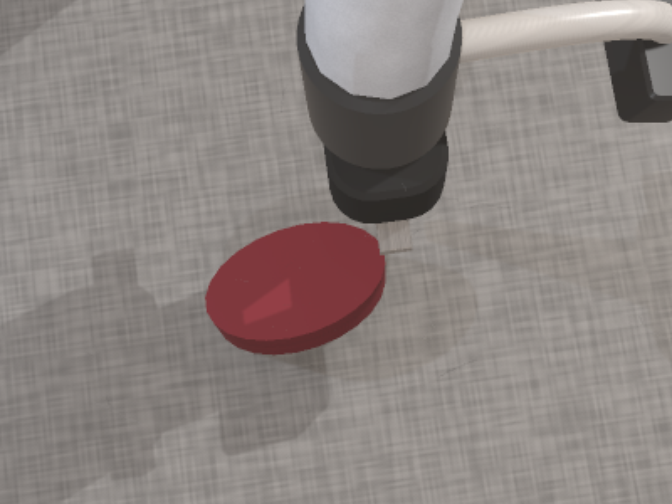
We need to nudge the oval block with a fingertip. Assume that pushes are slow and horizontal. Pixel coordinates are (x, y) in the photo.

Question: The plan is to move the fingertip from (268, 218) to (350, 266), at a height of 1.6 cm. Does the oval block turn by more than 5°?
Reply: Yes.
